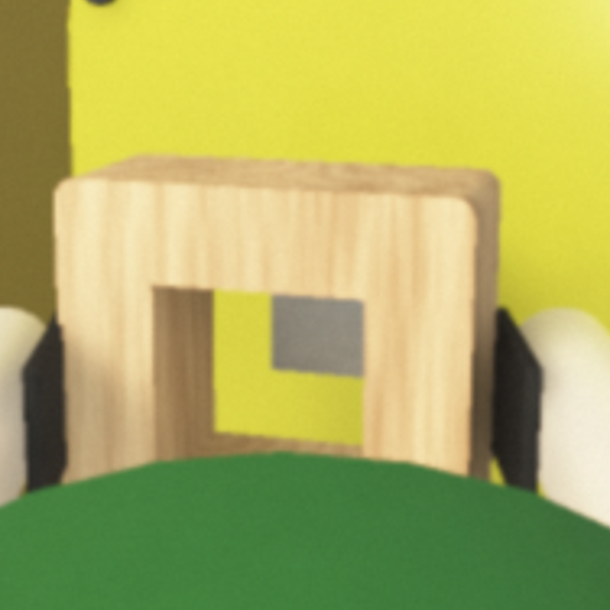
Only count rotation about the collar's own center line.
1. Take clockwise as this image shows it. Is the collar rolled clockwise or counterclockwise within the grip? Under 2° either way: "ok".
ok

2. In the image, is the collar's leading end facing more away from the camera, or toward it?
Away
